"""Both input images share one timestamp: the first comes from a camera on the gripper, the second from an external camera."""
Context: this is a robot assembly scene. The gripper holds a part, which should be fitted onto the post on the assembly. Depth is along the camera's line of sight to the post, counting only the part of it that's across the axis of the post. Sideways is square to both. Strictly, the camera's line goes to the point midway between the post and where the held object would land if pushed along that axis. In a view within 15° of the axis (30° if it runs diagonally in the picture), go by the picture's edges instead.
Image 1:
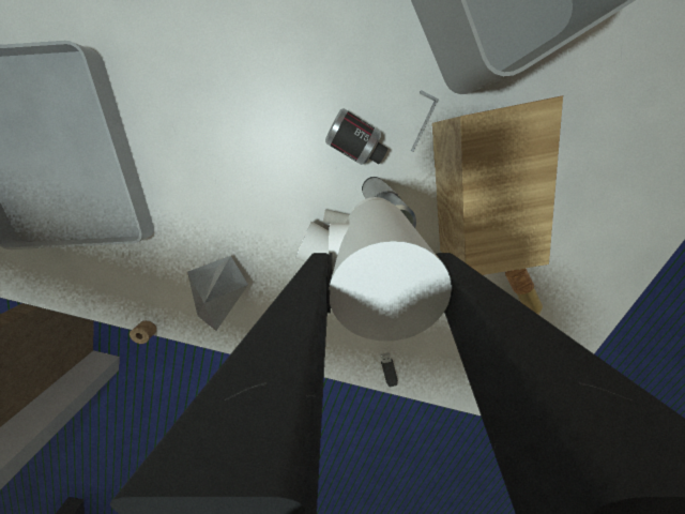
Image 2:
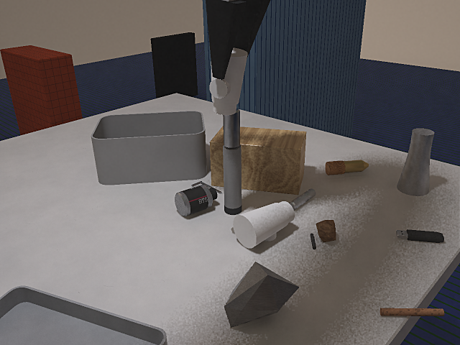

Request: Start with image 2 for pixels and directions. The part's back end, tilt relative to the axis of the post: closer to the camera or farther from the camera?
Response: Closer

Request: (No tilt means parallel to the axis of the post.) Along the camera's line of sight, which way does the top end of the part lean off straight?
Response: Toward the camera

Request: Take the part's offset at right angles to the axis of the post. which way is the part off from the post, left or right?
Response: left

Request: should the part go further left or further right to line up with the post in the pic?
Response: further right

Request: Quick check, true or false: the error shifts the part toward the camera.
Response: True

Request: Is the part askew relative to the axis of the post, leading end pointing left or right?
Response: Left

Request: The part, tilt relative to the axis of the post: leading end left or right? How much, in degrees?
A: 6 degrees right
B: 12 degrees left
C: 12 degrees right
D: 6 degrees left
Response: D

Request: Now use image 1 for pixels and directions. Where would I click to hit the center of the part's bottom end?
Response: (373, 221)

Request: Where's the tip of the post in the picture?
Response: (398, 224)

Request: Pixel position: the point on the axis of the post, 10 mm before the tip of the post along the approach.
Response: (402, 228)

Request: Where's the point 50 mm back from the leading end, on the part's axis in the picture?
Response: (382, 265)

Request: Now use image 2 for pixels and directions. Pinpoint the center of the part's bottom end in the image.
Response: (224, 110)

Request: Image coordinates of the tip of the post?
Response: (231, 109)

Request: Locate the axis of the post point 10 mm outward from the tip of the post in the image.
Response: (231, 101)

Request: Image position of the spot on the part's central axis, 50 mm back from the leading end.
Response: (227, 70)

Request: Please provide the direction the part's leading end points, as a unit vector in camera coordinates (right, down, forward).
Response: [-0.08, 0.86, 0.50]

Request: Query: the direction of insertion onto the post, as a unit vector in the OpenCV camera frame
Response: [0.02, 0.90, 0.43]

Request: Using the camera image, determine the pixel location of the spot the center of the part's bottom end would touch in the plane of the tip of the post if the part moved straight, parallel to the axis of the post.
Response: (224, 112)

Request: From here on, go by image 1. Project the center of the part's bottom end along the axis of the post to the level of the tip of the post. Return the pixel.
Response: (373, 220)
